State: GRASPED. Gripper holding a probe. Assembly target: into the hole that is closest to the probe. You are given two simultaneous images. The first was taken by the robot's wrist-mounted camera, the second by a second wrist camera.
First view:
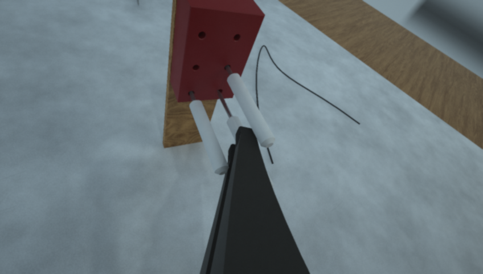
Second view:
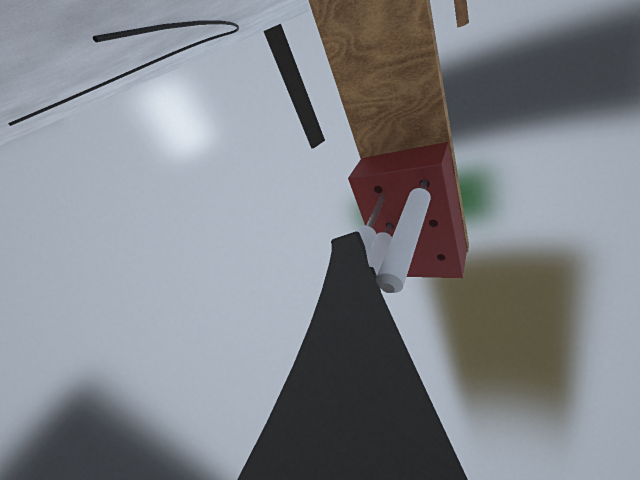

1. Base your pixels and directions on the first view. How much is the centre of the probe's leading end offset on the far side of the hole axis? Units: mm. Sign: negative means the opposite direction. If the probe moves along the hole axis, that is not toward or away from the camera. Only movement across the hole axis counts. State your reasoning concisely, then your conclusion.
The first view: leading end at (217, 89), hole at (219, 91)
The second view: leading end at (384, 193), hole at (378, 190)
Let g be the gap along the axis, d the offset away from the first view's camera, and s the offset to the right in the first view
s ≈ -1.1 mm
In the first view it looks -1.8 mm out along the axis: 0.77 g + 0.64 d = -1.8
In the second view it looks 3.1 mm across the axis (right is positive): -0.95 d - 0.32 s = 3.1
Solving: g = 0.1 mm, d = -2.9 mm
Final answer: -2.9
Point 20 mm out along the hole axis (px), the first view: (230, 113)
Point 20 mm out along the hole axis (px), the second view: (364, 216)
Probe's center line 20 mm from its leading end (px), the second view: (371, 221)
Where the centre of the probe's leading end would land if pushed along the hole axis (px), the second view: (384, 193)
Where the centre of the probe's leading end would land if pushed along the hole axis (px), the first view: (217, 89)
